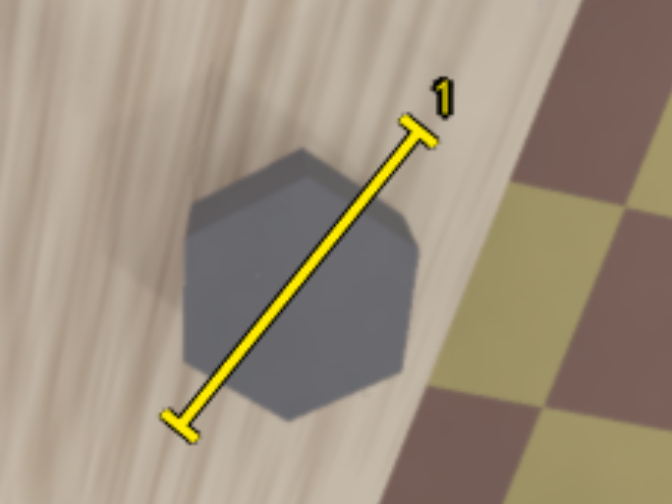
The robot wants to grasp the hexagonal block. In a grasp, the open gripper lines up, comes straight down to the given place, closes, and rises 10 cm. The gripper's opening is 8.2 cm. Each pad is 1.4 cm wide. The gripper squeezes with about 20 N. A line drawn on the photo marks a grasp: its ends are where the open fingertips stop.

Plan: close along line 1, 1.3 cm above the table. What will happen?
It's held firmly, and lifts cleanly.
